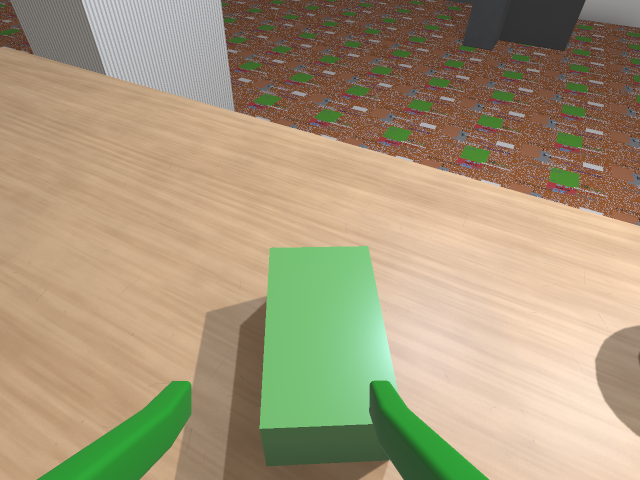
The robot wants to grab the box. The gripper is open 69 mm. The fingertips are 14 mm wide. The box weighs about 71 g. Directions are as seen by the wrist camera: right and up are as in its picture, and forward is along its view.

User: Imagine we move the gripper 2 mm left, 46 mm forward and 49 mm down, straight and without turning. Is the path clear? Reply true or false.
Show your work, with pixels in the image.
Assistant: Path of the gripper's tip: (281, 399) to (286, 461)
Height above the table: 62 mm to -6 mm
After 16 mm, a finger hits the box at (365, 423).
Answer: false

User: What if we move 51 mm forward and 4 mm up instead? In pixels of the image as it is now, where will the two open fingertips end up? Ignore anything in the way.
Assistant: (223, 352) and (357, 352)

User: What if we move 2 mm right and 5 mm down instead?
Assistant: (195, 411) and (373, 410)
